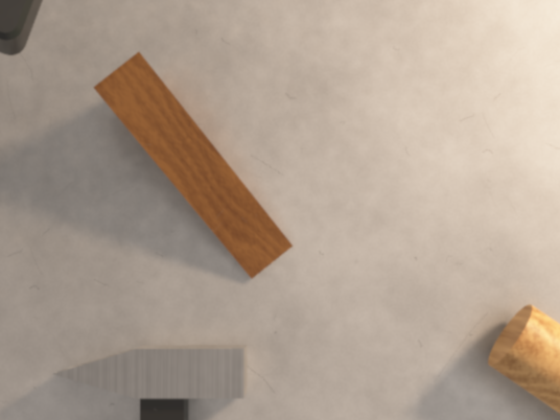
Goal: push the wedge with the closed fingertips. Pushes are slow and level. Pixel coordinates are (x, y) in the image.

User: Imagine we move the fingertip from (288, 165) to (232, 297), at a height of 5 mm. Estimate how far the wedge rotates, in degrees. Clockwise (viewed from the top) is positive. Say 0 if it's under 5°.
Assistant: 28
